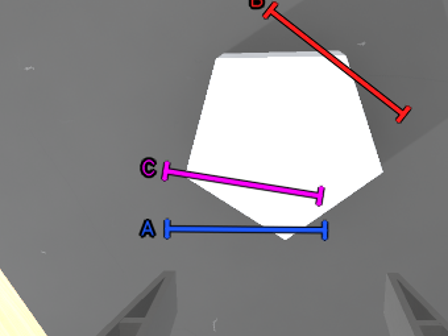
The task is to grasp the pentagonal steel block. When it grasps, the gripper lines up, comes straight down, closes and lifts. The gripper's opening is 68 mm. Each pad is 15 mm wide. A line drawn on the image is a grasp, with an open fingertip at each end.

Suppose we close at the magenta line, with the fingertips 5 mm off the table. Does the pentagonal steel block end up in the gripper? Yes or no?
No
